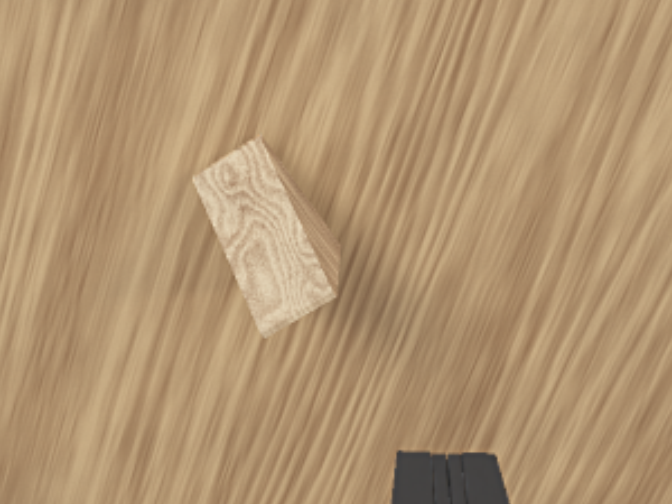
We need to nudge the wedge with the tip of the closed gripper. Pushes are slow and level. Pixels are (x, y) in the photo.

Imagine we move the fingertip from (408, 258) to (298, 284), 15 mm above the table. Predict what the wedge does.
It slides, and turns clockwise by about 40° (seen from above).
